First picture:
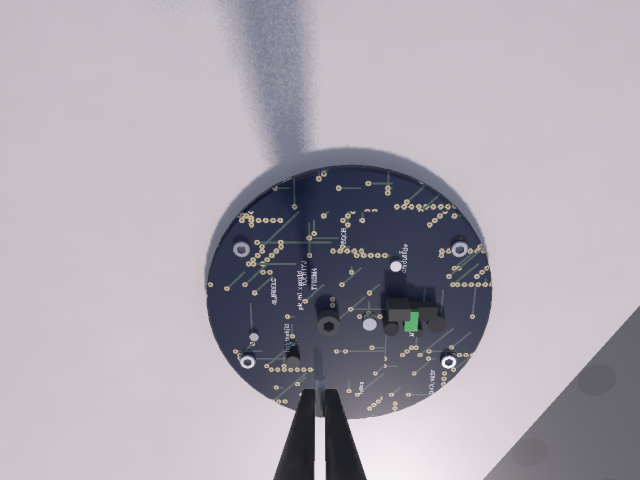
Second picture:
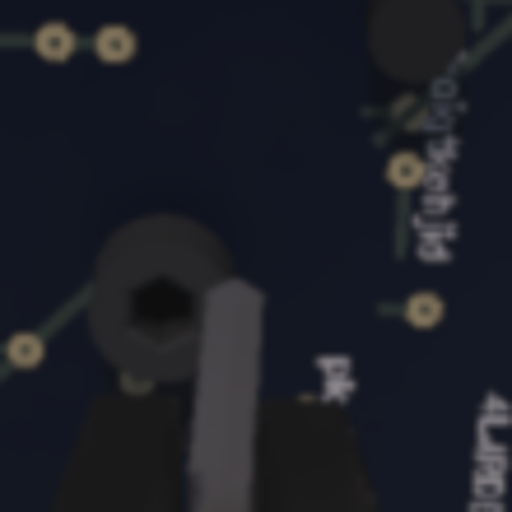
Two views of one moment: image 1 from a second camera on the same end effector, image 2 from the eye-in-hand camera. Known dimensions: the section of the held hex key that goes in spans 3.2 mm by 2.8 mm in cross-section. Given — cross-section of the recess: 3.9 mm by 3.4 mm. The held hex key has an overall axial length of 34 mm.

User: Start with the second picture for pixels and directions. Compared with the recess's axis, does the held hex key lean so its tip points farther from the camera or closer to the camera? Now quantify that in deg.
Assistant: Closer, 1°

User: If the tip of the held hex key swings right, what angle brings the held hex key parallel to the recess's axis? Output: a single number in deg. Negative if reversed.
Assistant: -2

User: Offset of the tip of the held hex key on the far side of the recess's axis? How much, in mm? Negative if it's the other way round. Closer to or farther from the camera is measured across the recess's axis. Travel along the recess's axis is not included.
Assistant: -4.1

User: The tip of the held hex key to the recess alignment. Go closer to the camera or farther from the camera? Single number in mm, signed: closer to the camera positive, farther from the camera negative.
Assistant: -4.1
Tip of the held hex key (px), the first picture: (317,350)
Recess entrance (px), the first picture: (328,326)
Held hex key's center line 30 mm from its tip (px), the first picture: (320,404)
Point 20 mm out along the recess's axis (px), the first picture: (329,358)
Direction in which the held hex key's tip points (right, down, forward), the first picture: [-0.03, -0.39, 0.92]
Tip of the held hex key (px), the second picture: (234,306)
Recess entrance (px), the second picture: (161,314)
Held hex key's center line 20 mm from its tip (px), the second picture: (221,469)
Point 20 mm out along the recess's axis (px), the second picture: (150,462)
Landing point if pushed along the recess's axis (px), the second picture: (235,247)
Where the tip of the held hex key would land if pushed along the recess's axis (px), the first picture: (317,336)

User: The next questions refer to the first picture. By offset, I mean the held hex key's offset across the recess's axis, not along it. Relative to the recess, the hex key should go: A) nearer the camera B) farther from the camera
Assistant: A

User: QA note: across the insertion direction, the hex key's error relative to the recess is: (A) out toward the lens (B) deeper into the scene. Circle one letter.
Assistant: B
